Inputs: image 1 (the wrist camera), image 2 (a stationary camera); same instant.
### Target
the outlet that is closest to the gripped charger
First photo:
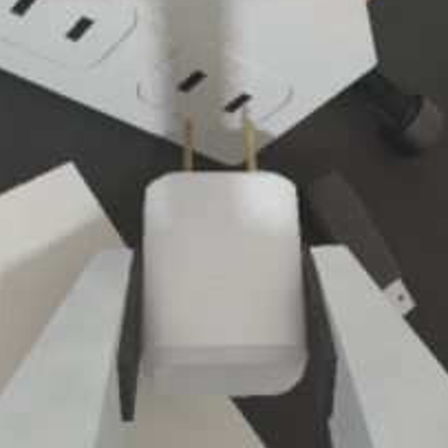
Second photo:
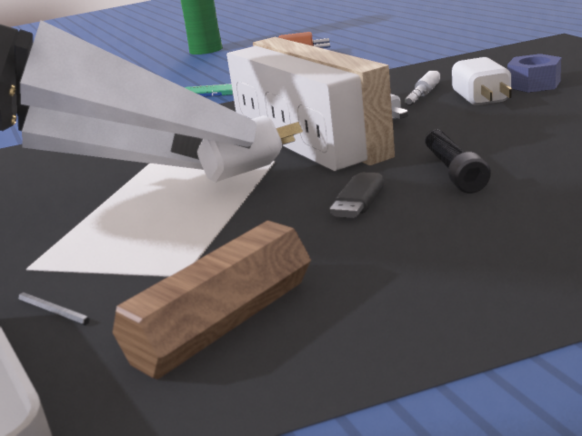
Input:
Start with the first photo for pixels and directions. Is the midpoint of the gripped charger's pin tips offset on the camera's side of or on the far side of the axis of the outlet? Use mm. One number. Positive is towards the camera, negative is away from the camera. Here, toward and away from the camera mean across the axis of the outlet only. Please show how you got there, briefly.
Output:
The first photo: tip at (218, 127), outlet at (214, 92)
The second photo: tip at (296, 131), outlet at (312, 128)
Let g be the gap along the axis, d the offset away from the first photo's camera, and s the offset to the right in the first photo
s ≈ 0.7 mm
In the first photo it looks 7.2 mm out along the axis: 0.78 g + 0.63 d = 7.2
In the second photo it looks -1.1 mm across the axis (down is positive): 0.95 d - 0.3 s = -1.1
Solving: g = 10.0 mm, d = -0.9 mm
=> 0.9
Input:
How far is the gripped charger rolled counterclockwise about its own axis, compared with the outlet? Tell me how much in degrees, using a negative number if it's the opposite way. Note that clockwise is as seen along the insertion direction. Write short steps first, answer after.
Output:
Across its tip, its midline runs from (185, 127) to (252, 126)
Matched to the outlet, that would run from (191, 115) to (244, 138)
So it's rolled about 37° counterclockwise
=> 37
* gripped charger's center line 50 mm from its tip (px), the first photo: (223, 351)
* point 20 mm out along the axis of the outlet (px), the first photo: (216, 169)
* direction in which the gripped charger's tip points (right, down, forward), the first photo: [-0.01, -0.77, 0.63]
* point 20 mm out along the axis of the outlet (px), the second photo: (281, 138)
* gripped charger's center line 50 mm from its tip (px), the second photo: (216, 156)
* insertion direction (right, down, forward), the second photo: [0.86, -0.31, 0.40]
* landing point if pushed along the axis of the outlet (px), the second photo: (312, 126)
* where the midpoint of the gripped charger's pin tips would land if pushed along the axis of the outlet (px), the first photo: (217, 90)
